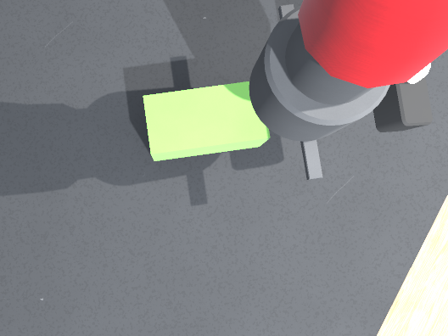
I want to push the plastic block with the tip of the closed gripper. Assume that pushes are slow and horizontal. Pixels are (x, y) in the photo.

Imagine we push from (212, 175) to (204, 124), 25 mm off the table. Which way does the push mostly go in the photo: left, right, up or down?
up

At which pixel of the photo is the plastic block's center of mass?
(204, 122)

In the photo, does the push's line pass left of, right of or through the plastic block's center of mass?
Through it

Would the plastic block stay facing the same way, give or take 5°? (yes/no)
yes
